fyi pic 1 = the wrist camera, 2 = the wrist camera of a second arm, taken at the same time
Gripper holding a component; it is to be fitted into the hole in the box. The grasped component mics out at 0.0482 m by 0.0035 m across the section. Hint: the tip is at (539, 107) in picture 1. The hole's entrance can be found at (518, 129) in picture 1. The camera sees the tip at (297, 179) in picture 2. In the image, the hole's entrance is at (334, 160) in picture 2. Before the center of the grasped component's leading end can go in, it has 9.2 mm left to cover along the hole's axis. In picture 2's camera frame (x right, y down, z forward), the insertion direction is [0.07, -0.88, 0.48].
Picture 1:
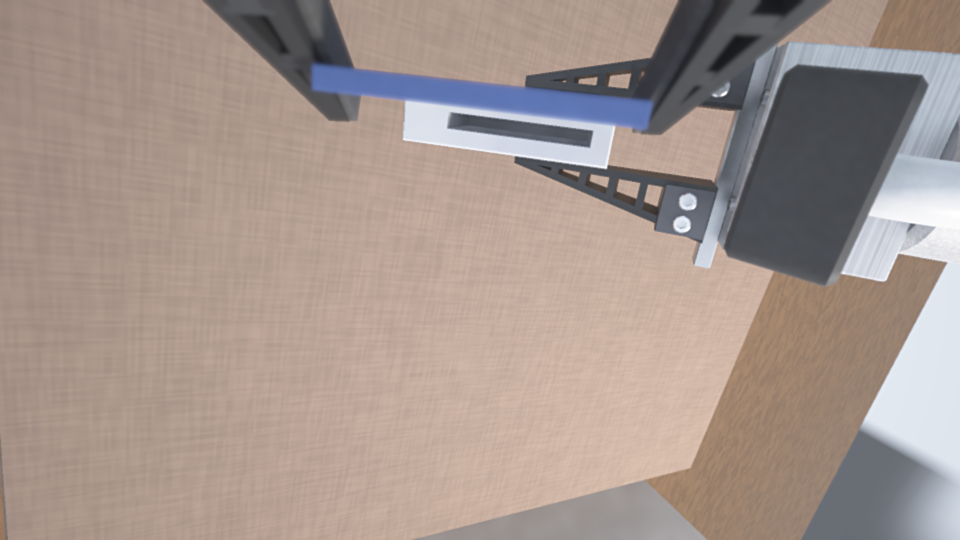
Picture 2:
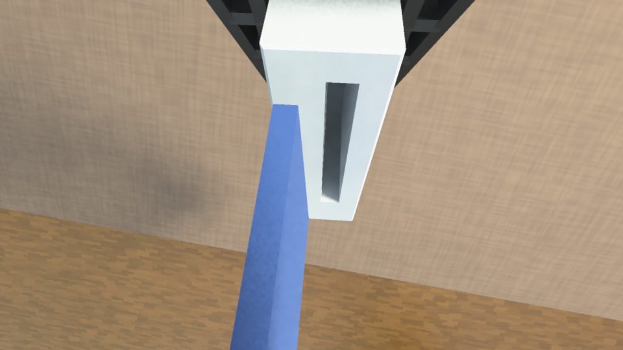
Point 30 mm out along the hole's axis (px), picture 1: (506, 133)
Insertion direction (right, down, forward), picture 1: [0.18, -0.33, 0.93]
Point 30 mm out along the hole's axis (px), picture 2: (329, 291)
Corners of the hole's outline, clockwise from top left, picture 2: (325, 82), (359, 83), (339, 202), (320, 201)
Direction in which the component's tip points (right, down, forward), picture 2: [0.08, -0.89, 0.44]
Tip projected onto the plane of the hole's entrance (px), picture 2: (300, 143)
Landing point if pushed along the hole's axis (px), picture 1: (541, 107)
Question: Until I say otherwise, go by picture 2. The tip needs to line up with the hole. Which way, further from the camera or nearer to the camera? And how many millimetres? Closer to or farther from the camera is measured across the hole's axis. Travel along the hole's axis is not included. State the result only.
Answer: 6 mm further
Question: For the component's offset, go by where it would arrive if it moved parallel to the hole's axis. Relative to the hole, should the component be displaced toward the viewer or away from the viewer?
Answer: Away from the viewer
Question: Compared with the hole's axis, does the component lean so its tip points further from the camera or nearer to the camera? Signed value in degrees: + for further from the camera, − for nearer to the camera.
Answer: -2
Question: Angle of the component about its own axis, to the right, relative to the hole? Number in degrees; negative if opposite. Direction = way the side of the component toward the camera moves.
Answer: 0
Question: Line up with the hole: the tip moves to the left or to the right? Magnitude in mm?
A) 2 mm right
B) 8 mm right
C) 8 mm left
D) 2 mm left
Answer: B
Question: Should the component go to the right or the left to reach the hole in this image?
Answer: The right
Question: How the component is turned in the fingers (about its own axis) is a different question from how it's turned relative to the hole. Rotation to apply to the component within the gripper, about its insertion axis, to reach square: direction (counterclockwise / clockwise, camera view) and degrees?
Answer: counterclockwise, 4°
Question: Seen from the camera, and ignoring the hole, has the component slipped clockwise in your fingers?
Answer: Yes
